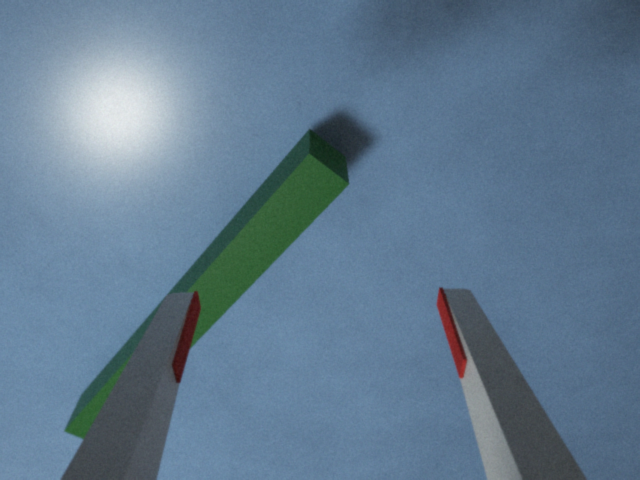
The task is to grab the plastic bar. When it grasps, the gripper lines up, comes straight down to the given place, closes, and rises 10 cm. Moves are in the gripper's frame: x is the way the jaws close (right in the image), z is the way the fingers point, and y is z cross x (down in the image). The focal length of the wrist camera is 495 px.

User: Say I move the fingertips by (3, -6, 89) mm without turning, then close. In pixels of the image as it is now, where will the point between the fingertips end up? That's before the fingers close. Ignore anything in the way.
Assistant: (324, 145)

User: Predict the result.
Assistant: It slips out as the fingers close.
